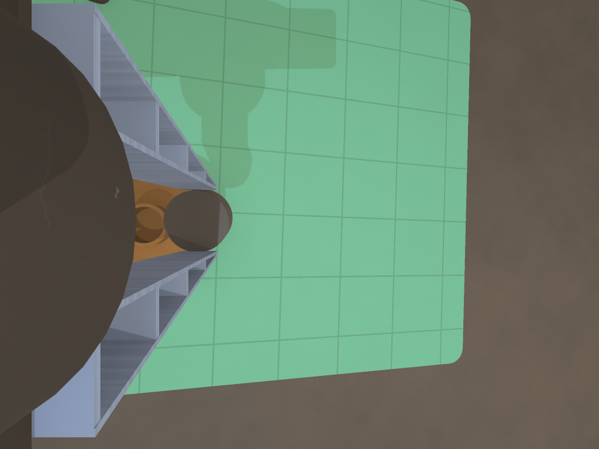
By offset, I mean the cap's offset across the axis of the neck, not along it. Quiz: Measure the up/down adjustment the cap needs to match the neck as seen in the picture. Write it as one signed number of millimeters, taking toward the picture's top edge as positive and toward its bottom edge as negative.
-4.4 mm
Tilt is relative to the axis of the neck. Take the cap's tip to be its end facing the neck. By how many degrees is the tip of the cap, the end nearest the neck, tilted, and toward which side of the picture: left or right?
6° to the right
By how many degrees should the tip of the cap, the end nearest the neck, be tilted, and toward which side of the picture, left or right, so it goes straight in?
6° to the left
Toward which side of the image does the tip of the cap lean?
Right
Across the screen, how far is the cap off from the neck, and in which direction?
33.5 mm to the right
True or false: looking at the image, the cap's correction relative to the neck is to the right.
False
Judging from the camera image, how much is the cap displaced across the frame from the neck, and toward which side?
33.5 mm toward the right
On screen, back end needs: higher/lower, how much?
Higher, 10°
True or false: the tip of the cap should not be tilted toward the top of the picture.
True
